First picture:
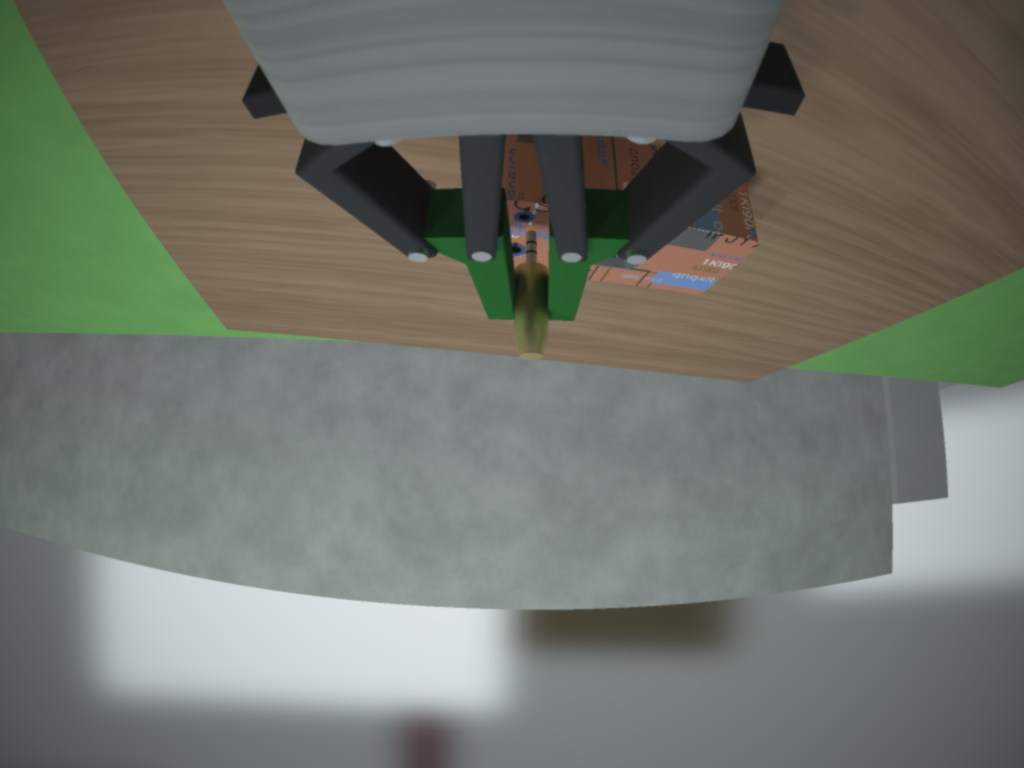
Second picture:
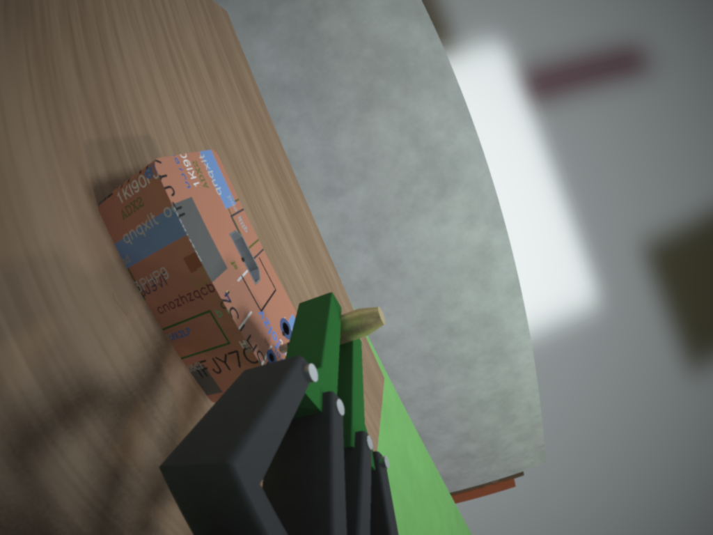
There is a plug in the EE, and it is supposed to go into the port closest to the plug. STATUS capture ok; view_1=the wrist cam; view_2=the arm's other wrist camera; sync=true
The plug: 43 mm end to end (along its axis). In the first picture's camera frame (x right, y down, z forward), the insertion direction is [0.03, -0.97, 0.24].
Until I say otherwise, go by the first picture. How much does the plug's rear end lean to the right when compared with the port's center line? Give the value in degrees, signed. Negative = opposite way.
0.9
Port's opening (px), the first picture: [524, 216]
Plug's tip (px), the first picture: [531, 232]
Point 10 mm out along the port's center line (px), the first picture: [523, 242]
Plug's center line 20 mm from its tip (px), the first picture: [531, 286]
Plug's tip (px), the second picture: [280, 349]
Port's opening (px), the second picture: [271, 357]
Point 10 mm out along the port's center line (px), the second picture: [292, 351]
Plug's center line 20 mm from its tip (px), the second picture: [324, 335]
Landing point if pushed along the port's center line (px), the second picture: [268, 353]
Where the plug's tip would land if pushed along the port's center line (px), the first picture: [531, 217]
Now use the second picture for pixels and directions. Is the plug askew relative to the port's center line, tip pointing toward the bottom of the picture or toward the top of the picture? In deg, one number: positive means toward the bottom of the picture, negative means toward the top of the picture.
0.7
